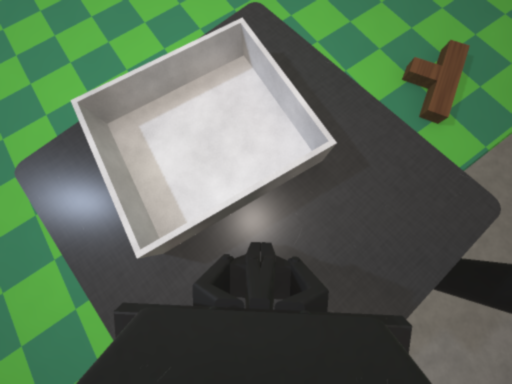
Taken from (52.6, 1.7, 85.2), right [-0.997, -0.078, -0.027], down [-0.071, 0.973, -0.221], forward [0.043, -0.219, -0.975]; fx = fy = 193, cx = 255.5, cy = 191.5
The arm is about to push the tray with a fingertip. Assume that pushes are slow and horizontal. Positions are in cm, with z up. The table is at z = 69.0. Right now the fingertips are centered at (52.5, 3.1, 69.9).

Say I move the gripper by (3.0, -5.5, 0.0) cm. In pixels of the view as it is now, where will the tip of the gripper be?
(229, 181)

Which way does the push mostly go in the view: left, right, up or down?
up

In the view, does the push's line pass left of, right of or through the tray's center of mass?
Through it

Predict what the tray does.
It slides along with almost no turn.
